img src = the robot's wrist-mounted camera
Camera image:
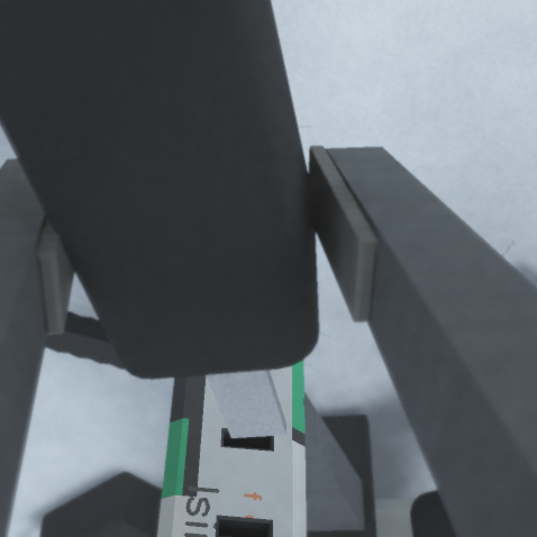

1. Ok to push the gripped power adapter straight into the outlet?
Not yet. Tilt the gripped power adapter's back end 16° to the right and 7° nearer to the camera, pivoting on its tip. Move the gripped power adapter 2.5 mm nearer to the camera. Then guide it straight in.

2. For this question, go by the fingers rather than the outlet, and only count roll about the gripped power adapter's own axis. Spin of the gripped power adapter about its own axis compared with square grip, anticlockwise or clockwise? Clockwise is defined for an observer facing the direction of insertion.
clockwise

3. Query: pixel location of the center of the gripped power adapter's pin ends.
(261, 385)

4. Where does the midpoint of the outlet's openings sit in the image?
(245, 482)

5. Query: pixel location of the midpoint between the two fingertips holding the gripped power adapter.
(195, 181)

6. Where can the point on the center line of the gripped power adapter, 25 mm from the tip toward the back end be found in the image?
(210, 236)

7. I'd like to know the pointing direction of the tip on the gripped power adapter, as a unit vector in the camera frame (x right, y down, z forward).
[0.26, 0.75, 0.61]

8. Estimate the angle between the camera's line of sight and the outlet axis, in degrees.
21

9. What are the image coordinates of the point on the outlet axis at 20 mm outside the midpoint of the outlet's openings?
(254, 422)

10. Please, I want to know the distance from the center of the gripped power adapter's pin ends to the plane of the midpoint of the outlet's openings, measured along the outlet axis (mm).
24.7

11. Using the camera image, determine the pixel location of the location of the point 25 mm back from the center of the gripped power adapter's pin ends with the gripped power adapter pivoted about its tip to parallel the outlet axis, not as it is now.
(278, 264)

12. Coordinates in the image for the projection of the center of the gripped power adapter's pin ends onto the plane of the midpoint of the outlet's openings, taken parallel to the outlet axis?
(249, 465)

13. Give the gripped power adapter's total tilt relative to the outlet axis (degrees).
18
